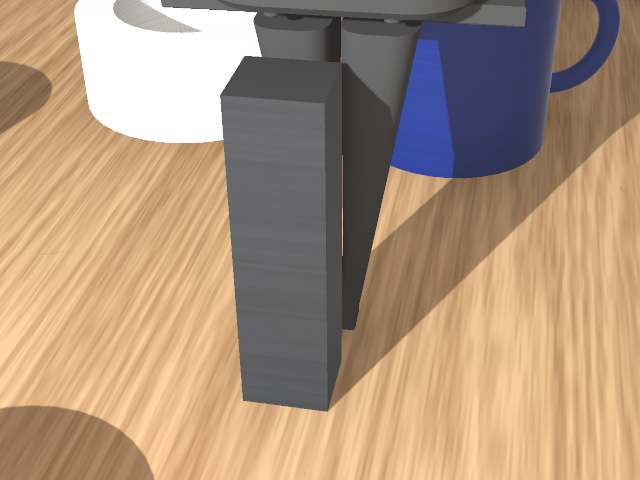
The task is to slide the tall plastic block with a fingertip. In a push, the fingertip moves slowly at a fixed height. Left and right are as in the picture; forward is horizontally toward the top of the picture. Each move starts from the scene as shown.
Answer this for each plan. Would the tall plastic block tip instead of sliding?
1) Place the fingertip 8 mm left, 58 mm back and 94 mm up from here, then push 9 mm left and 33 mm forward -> Yes.
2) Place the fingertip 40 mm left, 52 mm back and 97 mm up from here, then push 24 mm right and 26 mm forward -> Yes.
